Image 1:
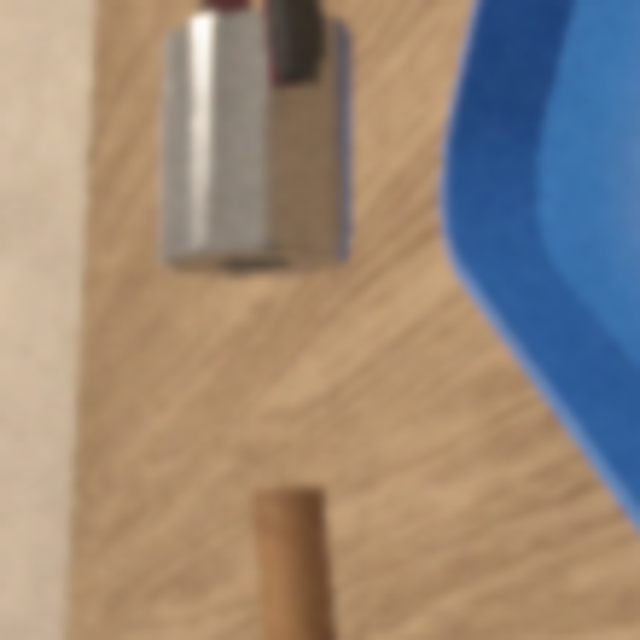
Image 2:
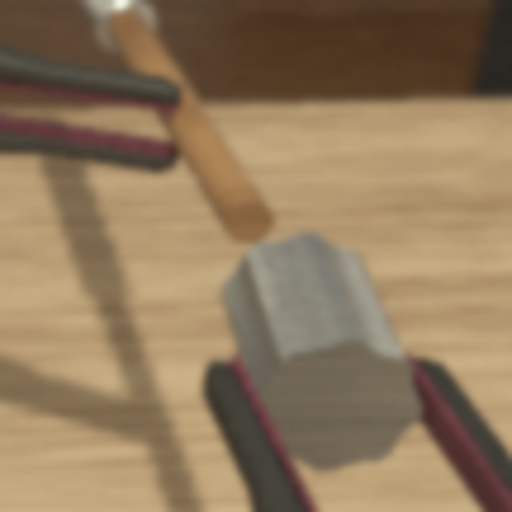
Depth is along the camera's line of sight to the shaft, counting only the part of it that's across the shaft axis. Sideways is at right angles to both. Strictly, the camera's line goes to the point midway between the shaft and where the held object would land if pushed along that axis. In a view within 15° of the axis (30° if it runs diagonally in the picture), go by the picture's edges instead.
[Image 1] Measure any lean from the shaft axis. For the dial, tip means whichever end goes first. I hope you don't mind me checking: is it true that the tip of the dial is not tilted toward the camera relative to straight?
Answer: Yes

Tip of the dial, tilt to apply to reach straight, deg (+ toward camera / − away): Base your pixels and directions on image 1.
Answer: 4°

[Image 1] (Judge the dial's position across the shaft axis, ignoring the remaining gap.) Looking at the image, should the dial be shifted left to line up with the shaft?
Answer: No

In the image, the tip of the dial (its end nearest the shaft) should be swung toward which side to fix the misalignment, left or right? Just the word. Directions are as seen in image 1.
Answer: right

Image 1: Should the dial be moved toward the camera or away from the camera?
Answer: away from the camera

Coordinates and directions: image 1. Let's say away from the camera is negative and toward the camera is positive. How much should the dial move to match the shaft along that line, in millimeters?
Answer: -1.3 mm
